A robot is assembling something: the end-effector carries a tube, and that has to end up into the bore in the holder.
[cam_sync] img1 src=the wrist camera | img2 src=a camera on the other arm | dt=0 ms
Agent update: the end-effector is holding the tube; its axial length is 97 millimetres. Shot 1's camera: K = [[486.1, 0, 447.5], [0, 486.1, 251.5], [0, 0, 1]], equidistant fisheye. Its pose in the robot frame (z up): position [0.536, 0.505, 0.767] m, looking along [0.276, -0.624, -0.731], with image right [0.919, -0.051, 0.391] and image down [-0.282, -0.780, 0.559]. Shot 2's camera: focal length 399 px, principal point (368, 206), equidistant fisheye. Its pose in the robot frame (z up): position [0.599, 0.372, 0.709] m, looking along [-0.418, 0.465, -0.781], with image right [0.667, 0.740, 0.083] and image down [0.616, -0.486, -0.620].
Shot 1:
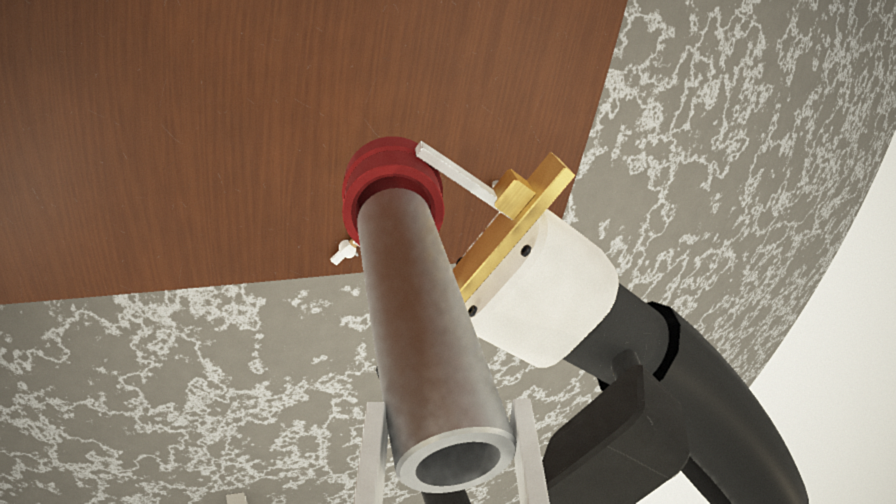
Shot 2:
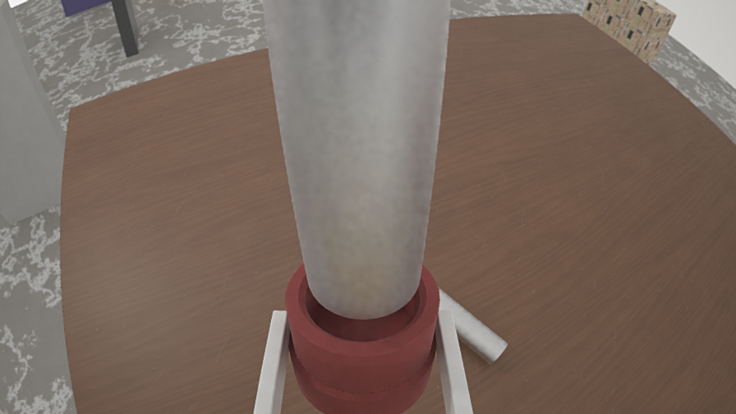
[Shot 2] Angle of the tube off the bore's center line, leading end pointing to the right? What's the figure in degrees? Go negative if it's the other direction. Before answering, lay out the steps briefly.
Leading end at (363, 271)
50 mm back along its center line: (358, 62)
If it were straight, that would be at (364, 49)
The difference has a component of 6.3 px to the left
At about 6.25 px/mm, that's 6.3 / 6.25 = 1.0 mm
Its back end leans asin(1.0 / 50) = 1° that way, so its leading end points to the right
Final answer: 1

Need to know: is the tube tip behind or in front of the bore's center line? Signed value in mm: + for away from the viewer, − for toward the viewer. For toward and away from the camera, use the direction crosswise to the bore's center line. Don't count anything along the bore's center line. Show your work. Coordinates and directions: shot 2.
Shot 2: leading end at (363, 271), bore at (362, 291)
Shot 1: leading end at (394, 221), bore at (393, 213)
Let g be the gap along the axis, d the offset away from shot 2's camera, and s the offset to the right in shot 2
s ≈ 0.3 mm
In shot 2 it looks 4.8 mm out along the axis: 0.69 g + 0.72 d = 4.8
In shot 1 it looks 2.7 mm out along the axis: 0.42 g - 0.54 d - 0.73 s = 2.7
Solving: g = 7.0 mm, d = 0.0 mm
Final answer: 0.0

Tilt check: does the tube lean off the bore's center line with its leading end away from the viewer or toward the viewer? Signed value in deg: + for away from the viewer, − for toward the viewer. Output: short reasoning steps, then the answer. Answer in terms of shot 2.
If it were straight, the tube would be seen about 47° from end-on
It's seen about 38° from end-on
Its back end leans 47 - 38 = 9° toward the viewer, so its leading end points away from the viewer
Final answer: 9
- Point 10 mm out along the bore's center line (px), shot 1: (394, 225)
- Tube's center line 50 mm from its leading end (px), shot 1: (418, 316)
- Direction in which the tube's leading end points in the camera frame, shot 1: [-0.22, -0.57, 0.79]
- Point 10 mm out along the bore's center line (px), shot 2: (362, 261)
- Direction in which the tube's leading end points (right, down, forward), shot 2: [0.01, 0.74, 0.68]
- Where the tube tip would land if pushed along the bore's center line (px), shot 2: (363, 291)
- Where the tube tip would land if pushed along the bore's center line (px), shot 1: (393, 212)

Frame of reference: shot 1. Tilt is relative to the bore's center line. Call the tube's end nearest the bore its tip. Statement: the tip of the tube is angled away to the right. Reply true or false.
false

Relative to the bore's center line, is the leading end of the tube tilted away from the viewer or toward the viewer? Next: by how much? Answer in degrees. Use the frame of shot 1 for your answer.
Toward, 6°

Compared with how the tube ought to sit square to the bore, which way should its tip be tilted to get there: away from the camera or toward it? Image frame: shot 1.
Away from the camera
